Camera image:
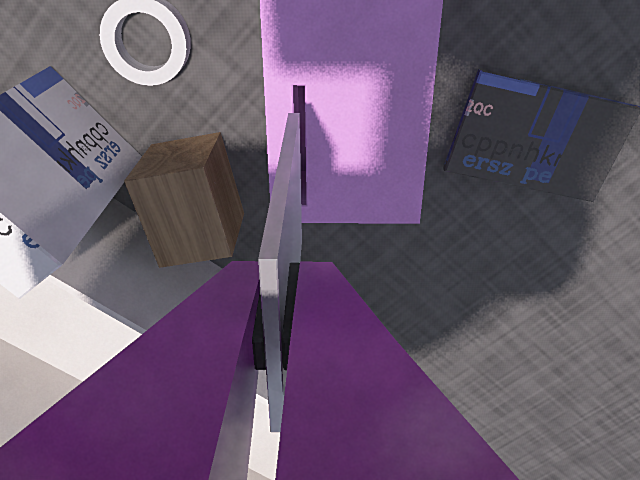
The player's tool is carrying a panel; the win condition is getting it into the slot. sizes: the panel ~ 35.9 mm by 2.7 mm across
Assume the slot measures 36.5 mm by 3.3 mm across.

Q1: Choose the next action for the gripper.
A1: It's lined up and straight, so guide it straight in.
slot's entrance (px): [300, 148]
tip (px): [295, 180]
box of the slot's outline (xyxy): [292, 85, 306, 205]
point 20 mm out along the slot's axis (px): [296, 178]
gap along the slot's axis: 21 mm
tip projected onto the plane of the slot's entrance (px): [299, 149]
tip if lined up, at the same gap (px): [296, 180]
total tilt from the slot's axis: 0°
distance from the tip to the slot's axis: 0 mm
